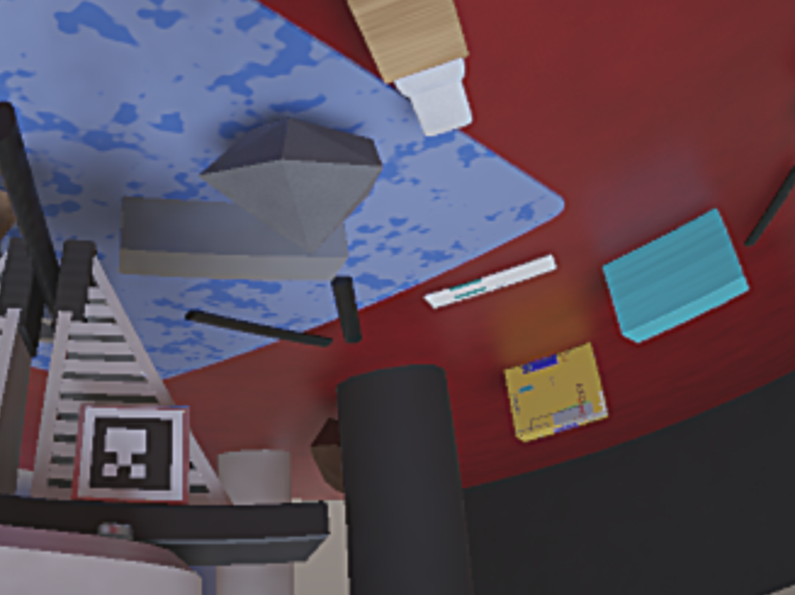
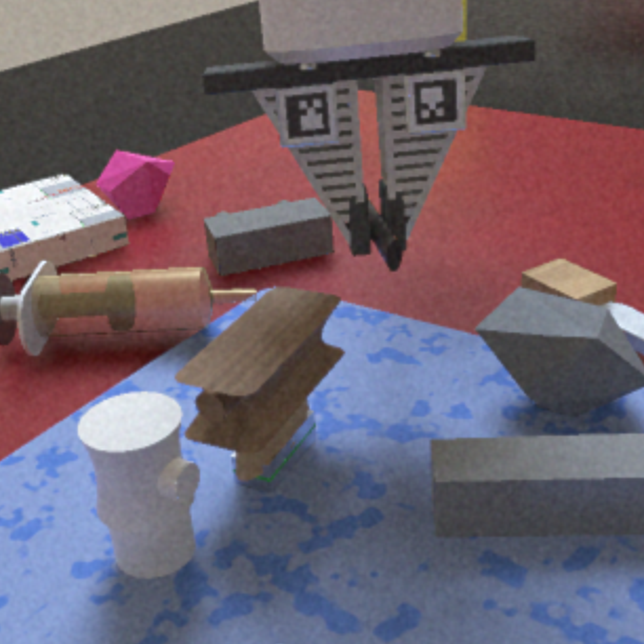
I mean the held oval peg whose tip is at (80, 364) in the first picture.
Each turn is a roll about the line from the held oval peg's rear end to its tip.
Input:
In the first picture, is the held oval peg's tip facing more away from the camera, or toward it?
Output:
away
